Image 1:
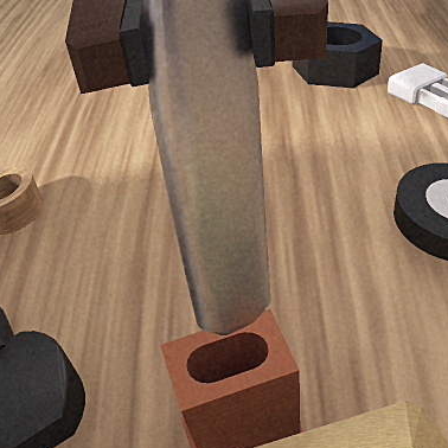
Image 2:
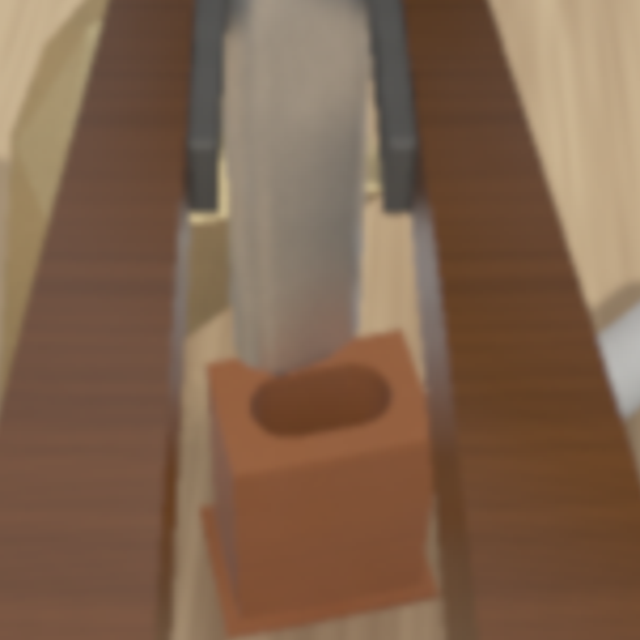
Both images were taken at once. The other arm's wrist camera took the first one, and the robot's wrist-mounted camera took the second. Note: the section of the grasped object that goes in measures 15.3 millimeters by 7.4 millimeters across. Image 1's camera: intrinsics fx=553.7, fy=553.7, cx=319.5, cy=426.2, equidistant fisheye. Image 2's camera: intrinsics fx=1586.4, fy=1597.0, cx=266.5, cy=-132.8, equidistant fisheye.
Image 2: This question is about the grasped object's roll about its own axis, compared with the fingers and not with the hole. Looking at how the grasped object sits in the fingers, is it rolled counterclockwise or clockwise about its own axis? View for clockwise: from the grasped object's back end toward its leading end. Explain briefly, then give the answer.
Across its leading end, its midline runs from (261, 365) to (333, 340)
Square in the fingers, that would run from (258, 353) to (336, 352)
So it's rolled about 23° counterclockwise
So: counterclockwise

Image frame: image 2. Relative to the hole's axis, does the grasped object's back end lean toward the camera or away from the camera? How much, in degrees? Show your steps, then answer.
If it were straight, the grasped object would be seen about 38° from end-on
It's seen about 36° from end-on
Its back end leans 38 - 36 = 2° toward the camera, so its leading end points away from the camera
So: toward, 2°

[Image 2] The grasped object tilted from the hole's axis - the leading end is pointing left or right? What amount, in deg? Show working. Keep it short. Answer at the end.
Leading end at (297, 353)
50 mm back along its center line: (296, 43)
If it were straight, that would be at (300, 29)
The difference has a component of 3.3 px left
At about 10.36 px/mm, that's 3.3 / 10.36 = 0.3 mm
Its back end leans asin(0.3 / 50) = 0° that way
So: 0°

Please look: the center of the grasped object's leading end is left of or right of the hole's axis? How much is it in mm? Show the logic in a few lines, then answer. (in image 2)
Leading end at (297, 353), hole at (321, 400)
Gap along the axis ≈ 10.5 mm
Pushed straight in, it lands at (297, 405)
Its miss has a component of 23.7 px left
Scale that way ≈ 8.13 px/mm
Offset = 23.7 / 8.13 = 2.9 mm
So: left, 2.9 mm

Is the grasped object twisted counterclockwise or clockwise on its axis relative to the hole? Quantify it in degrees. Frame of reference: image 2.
counterclockwise, 11°

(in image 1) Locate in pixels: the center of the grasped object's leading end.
(235, 321)

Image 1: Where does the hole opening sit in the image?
(227, 356)

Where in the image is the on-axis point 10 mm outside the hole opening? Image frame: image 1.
(221, 328)

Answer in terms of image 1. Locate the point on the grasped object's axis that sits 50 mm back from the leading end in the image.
(204, 86)

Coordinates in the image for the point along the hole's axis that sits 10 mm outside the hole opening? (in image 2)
(322, 350)

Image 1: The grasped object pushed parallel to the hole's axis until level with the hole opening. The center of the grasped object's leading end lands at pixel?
(240, 351)

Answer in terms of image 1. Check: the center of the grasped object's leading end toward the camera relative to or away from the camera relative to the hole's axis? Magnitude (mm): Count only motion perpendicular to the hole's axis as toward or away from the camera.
away, 0.7 mm
